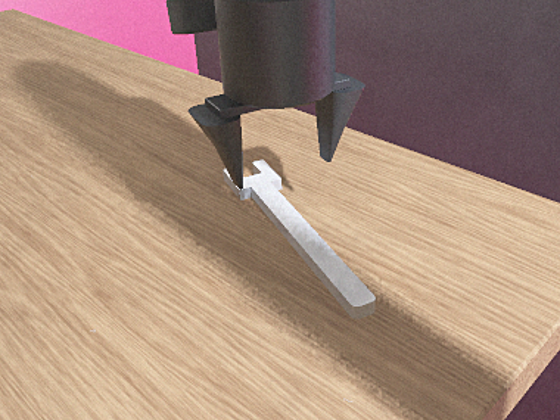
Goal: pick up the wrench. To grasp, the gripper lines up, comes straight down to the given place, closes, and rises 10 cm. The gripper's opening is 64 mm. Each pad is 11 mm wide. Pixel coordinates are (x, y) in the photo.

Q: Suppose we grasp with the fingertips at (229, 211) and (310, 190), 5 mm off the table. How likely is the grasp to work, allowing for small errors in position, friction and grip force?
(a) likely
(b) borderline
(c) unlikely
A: a
